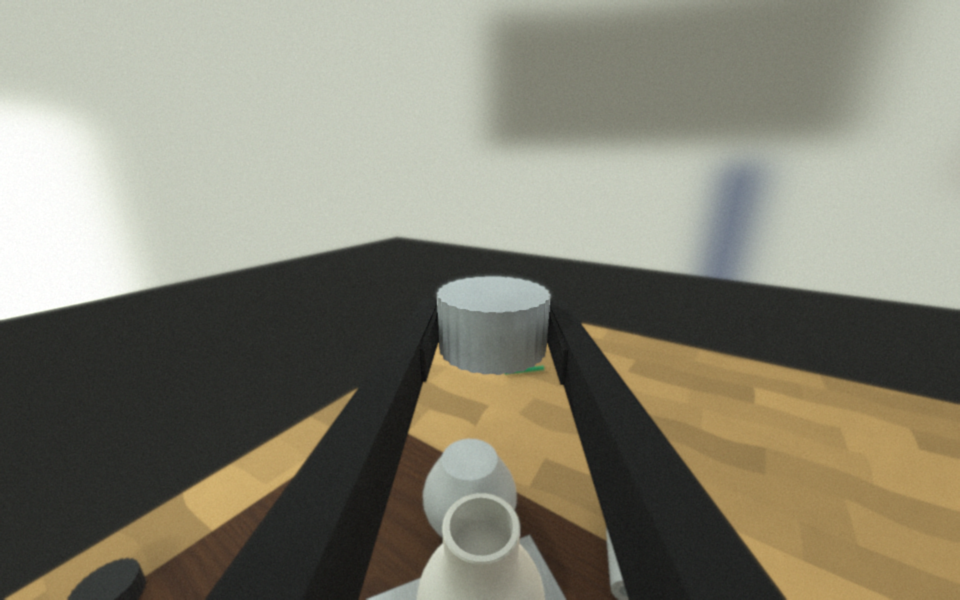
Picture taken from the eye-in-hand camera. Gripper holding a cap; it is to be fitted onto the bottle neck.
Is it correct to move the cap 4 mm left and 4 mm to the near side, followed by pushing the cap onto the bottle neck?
Yes. It's already straight, so go ahead.
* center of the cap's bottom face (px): (492, 346)
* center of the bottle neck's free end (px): (481, 524)
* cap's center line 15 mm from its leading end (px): (493, 309)
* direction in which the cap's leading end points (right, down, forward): [0.00, 0.94, 0.34]
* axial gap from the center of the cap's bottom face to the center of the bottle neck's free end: 85 mm
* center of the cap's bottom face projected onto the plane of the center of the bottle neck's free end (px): (490, 515)
